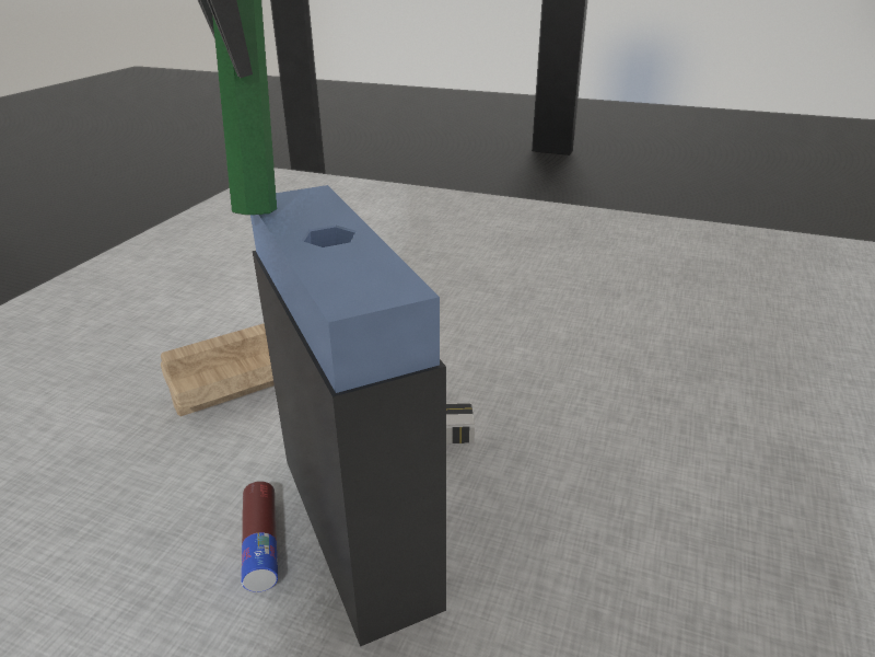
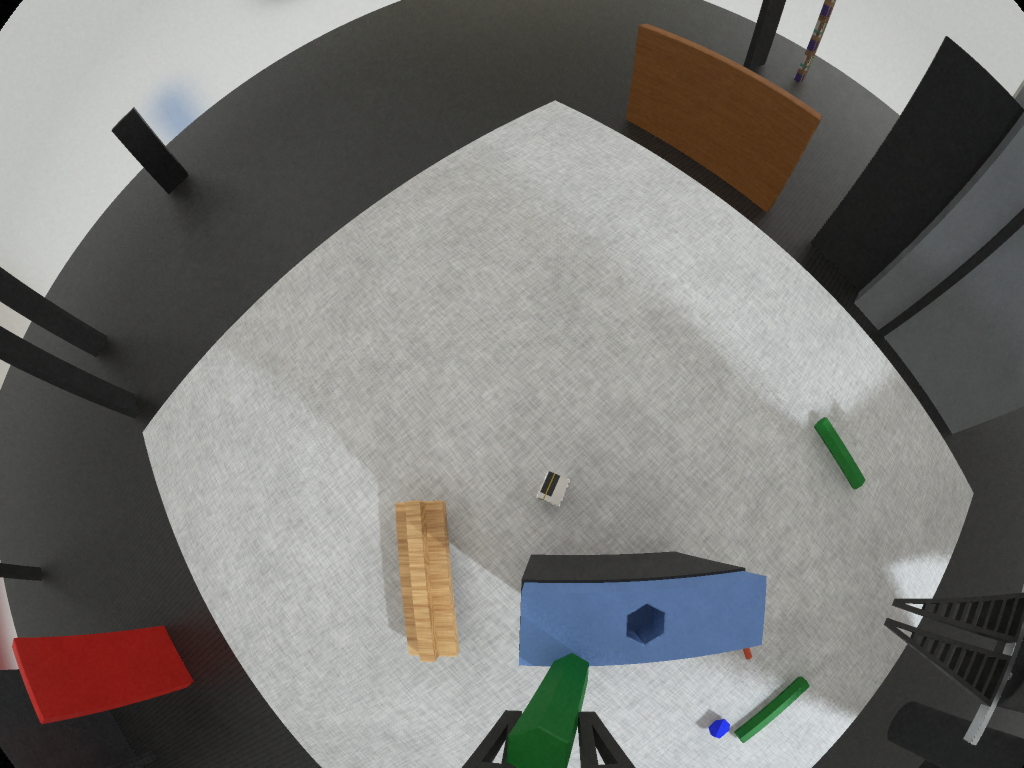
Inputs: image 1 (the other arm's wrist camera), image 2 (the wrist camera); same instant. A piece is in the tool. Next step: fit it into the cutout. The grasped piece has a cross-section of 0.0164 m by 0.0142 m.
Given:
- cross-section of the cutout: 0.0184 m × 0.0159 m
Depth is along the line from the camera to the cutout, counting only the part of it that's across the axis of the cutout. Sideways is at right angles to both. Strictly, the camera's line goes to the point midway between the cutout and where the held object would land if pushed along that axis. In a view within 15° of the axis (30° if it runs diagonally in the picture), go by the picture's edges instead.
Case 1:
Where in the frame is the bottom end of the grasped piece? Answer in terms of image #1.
[254, 211]
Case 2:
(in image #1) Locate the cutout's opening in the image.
[329, 235]
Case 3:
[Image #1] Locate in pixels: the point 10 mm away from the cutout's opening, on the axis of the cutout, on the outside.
[326, 208]
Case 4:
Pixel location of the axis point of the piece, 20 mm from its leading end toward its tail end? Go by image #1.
[250, 155]
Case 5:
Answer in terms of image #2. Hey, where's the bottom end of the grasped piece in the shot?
[570, 670]
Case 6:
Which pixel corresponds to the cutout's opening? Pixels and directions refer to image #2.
[646, 624]
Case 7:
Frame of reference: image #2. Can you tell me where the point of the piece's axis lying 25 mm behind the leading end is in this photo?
[563, 689]
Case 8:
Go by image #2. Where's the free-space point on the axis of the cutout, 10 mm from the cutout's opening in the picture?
[652, 631]
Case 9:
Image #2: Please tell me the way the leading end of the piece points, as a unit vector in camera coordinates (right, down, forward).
[0.23, 0.40, 0.89]
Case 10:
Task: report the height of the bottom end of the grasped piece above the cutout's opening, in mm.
1.6 mm
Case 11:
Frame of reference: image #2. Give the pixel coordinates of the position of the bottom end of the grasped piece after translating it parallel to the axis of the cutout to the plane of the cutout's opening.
[570, 669]
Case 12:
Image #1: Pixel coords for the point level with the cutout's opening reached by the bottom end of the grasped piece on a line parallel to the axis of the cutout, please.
[255, 215]
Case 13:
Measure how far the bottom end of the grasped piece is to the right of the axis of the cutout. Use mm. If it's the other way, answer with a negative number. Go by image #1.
-24.7
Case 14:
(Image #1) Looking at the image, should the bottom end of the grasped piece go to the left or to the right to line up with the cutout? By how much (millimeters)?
right, 24.7 mm
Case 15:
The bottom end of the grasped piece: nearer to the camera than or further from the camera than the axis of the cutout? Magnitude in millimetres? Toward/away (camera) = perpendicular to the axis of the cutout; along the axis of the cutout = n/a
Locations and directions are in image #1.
further, 25.7 mm
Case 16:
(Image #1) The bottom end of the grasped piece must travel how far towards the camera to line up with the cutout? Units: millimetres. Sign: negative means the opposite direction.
+25.7
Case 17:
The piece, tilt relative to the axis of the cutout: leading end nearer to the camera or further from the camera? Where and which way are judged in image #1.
nearer
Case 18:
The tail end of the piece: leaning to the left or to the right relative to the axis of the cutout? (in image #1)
right
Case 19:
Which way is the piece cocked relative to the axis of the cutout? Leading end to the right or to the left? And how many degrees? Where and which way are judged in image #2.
right, 6°
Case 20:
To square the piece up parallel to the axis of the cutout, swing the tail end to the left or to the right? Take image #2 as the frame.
right
